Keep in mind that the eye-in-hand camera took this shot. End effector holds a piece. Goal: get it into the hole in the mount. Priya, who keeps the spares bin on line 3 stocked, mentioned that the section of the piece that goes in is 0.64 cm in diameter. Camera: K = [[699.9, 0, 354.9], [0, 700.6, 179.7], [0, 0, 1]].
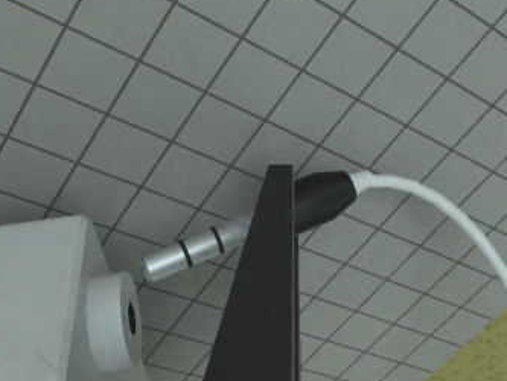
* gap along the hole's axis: 2.2 mm
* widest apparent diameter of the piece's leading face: 20 px
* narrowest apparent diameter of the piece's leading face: 1 px
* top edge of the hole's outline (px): (129, 301)

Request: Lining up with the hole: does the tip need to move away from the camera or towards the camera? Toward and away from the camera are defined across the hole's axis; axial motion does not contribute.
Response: towards

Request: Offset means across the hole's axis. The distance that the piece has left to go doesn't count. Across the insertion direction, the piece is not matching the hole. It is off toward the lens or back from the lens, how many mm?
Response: Back from the lens, 6.2 mm.
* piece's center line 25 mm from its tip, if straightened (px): (258, 253)
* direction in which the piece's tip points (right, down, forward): [-0.87, 0.35, -0.35]
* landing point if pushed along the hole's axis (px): (132, 272)
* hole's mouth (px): (131, 318)
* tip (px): (142, 270)

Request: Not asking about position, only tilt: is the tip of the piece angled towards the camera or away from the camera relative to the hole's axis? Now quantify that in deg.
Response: towards, 12.0°

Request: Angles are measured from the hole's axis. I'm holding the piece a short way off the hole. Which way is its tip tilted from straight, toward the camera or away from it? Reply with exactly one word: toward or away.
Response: toward
